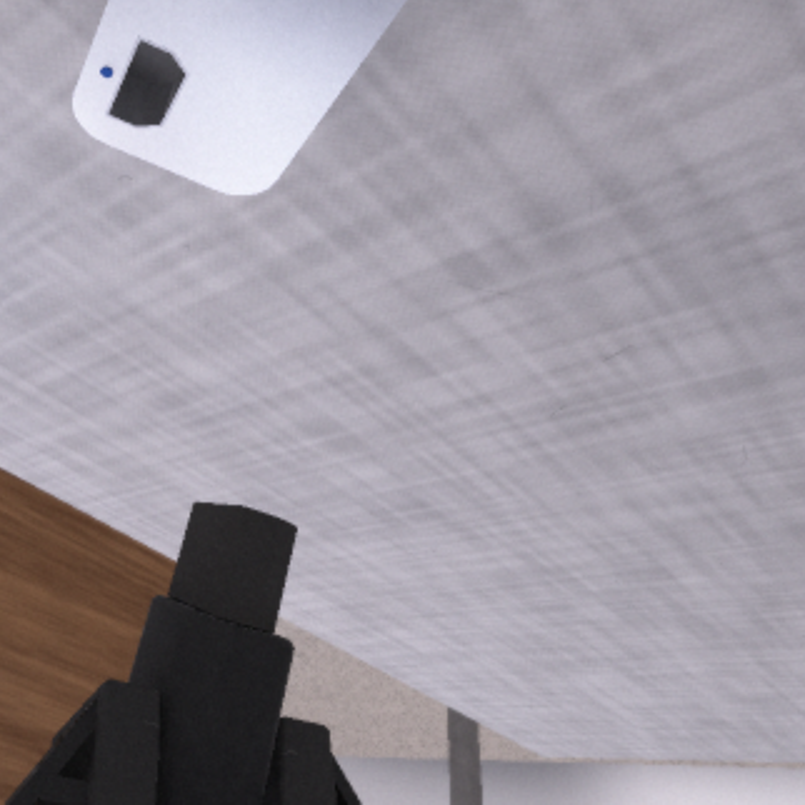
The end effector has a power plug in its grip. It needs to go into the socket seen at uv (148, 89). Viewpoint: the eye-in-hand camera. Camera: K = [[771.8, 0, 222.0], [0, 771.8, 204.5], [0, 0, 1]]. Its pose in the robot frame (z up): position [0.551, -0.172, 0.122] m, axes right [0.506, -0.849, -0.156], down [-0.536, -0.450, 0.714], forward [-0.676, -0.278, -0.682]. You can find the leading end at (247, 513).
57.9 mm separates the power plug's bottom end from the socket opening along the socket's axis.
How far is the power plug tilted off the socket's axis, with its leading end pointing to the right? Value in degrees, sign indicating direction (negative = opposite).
4
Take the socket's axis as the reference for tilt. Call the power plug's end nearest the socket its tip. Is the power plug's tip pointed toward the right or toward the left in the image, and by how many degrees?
Toward the right, 4°
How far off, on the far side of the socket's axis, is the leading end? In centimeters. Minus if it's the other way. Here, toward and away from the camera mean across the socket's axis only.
1.3
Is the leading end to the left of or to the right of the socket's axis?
Right
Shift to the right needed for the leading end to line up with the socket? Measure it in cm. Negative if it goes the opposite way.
-2.7
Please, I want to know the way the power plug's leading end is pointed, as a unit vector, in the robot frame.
[0.32, 0.04, -0.95]
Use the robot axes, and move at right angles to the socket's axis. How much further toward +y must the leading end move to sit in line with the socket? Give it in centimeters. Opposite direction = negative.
3.0
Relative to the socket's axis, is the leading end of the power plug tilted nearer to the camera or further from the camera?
Nearer
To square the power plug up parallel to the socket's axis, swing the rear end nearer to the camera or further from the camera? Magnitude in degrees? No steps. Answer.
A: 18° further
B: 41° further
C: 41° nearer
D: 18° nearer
D
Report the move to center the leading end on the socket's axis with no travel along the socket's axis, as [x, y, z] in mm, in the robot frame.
[2.7, 29.9, 0.0]
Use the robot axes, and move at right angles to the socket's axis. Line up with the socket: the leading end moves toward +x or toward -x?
+x
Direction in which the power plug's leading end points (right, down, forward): [0.28, -0.86, 0.42]
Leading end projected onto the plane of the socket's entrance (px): (291, 184)
